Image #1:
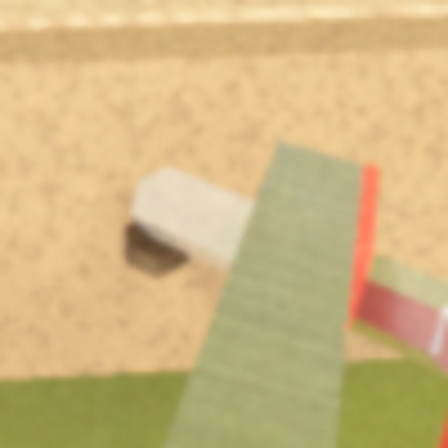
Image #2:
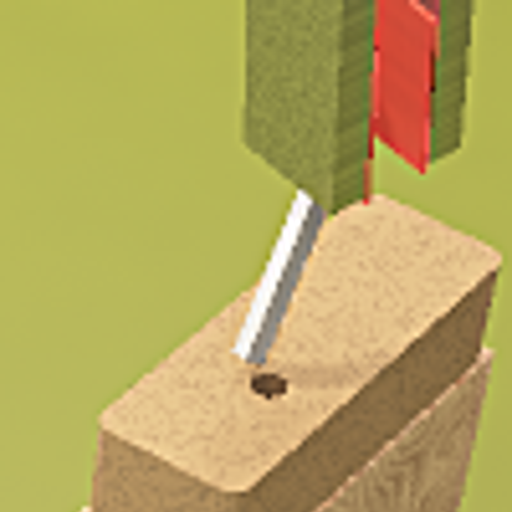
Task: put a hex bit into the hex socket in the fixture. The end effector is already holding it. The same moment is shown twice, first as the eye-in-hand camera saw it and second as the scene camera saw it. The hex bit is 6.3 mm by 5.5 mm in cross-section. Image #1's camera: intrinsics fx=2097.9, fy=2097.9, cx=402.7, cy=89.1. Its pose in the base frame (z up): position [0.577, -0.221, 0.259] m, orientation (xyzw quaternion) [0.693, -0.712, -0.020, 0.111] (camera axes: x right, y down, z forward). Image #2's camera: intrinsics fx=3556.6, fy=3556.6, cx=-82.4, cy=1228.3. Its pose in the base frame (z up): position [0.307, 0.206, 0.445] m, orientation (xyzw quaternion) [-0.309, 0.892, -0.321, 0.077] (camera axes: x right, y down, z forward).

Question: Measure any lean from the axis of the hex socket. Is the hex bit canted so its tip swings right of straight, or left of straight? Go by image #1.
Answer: Left
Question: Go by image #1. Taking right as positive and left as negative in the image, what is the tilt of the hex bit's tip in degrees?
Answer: -27°
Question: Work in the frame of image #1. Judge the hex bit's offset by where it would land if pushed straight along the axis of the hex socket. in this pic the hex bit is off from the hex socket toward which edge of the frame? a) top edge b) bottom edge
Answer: a
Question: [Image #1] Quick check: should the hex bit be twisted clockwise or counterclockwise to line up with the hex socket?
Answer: counterclockwise
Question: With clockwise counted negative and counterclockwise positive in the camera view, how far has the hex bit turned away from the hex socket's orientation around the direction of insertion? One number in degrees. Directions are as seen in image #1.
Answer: -18°
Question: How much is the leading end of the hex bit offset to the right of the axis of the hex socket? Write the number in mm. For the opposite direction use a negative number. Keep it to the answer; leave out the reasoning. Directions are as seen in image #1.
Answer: 0.3
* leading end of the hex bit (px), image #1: [159, 200]
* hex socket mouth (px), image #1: [157, 244]
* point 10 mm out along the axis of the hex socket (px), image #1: [158, 273]
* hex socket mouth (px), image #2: [269, 385]
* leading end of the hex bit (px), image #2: [249, 359]
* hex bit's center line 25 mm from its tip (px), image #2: [308, 216]
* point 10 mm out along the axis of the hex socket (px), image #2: [278, 336]
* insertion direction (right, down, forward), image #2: [-0.06, 0.62, 0.78]
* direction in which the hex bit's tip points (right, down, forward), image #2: [-0.34, 0.82, 0.47]
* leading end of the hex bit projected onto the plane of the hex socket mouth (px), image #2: [247, 372]
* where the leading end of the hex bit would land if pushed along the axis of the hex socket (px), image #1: [158, 193]
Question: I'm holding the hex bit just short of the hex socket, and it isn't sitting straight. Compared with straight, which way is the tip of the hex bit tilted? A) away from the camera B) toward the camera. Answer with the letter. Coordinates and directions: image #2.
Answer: B
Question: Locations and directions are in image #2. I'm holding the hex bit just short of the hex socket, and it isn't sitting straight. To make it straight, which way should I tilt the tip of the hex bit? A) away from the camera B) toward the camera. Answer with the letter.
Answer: A
